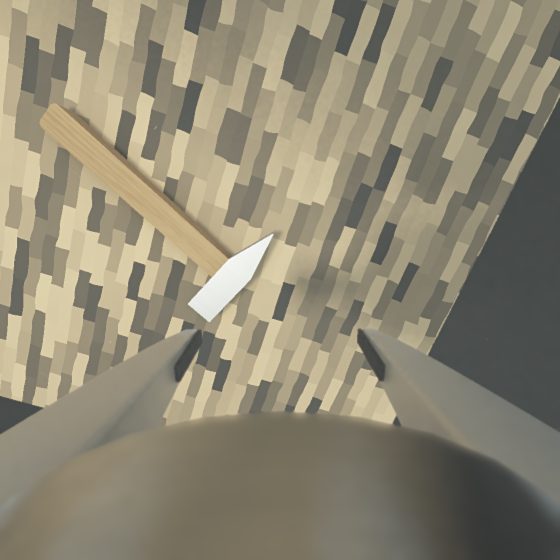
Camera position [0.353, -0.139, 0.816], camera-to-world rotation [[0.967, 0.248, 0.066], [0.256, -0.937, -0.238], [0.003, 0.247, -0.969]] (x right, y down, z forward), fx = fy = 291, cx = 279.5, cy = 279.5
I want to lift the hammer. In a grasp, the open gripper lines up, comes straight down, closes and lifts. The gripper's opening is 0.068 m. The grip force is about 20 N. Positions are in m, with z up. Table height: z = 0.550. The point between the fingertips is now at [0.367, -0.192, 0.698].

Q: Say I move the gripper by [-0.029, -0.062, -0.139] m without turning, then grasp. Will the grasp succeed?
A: No.
